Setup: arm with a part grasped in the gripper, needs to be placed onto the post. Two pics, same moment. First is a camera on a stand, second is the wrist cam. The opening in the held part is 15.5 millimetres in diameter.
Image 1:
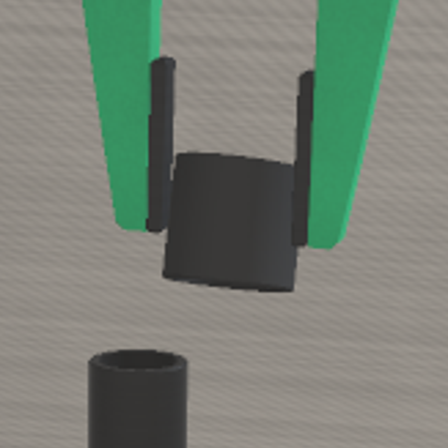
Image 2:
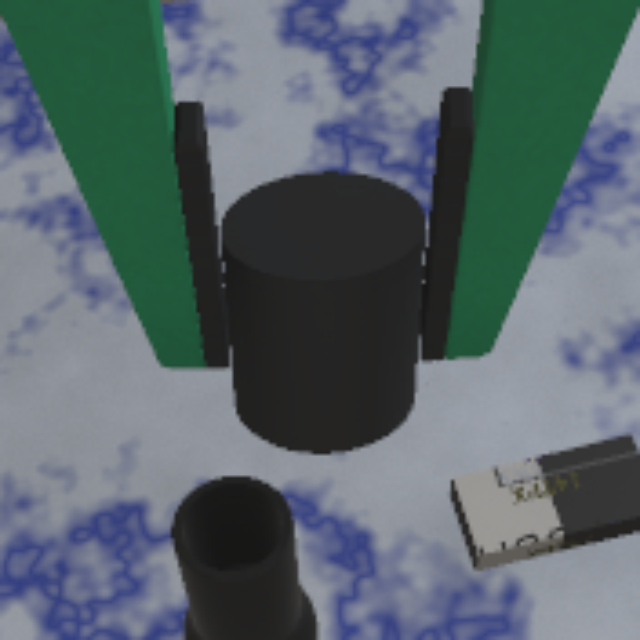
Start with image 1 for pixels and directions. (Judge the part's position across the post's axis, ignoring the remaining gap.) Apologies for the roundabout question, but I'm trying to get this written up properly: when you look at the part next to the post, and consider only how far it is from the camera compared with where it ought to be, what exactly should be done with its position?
Move it closer to the camera
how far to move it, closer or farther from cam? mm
closer, 4.8 mm
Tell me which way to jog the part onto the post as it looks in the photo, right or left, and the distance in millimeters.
Left, 12.1 millimeters
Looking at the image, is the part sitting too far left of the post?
No
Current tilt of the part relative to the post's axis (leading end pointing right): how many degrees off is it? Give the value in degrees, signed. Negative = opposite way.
-5.2
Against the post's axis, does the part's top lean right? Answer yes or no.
yes
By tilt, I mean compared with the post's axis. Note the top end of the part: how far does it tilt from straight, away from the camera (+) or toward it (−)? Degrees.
14.9°
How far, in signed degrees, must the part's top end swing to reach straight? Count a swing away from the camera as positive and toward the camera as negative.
-14.9°
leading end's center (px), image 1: (228, 285)
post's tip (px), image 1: (138, 360)
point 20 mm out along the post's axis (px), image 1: (139, 219)
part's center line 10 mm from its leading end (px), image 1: (235, 215)
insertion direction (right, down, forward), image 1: [-0.06, 0.97, 0.24]
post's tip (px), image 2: (232, 526)
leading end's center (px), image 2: (324, 398)
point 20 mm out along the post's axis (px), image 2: (210, 399)
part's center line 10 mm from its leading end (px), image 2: (323, 304)
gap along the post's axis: 10.0 mm
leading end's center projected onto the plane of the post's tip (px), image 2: (326, 461)
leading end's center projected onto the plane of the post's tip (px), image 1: (226, 353)
